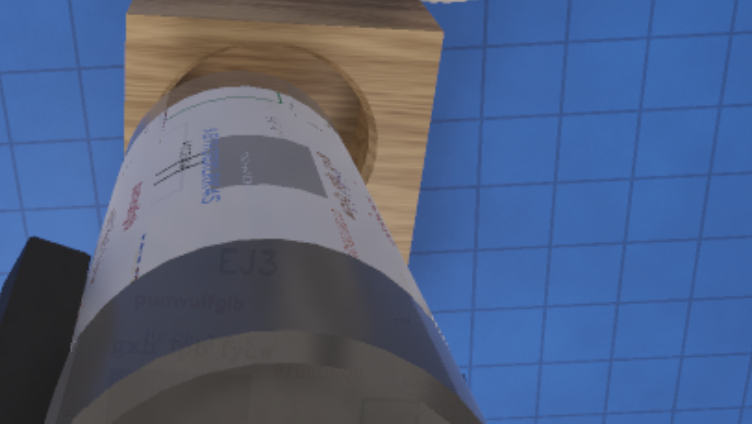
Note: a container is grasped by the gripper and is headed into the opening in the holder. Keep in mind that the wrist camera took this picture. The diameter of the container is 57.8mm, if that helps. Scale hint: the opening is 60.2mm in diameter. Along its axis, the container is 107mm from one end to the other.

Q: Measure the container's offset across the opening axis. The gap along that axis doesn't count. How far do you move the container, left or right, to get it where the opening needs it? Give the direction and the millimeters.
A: 7.4 mm right
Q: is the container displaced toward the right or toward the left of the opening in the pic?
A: toward the left
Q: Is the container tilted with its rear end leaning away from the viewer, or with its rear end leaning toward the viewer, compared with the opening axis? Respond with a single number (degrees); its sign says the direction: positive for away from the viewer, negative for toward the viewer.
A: -11
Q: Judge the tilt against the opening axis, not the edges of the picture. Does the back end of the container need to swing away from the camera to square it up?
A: Yes
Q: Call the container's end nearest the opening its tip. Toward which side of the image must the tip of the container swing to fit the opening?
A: Right
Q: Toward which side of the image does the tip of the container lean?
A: Left
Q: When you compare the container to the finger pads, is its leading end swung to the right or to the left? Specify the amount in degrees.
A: 8 degrees right
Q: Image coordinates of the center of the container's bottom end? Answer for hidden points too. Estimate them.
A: [235, 178]
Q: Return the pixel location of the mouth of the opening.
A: [262, 147]
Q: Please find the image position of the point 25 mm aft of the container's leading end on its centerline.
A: [240, 232]
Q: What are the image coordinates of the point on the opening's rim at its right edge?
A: [370, 144]
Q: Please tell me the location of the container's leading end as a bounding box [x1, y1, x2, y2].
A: [130, 76, 338, 277]
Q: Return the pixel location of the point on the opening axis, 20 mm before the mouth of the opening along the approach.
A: [265, 195]
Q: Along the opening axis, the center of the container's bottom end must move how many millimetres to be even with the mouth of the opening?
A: 13.7 mm
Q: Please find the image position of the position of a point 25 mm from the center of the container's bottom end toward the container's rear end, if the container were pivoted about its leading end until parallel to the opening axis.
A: [234, 252]
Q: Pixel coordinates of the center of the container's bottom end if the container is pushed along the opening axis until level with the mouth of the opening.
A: [235, 146]
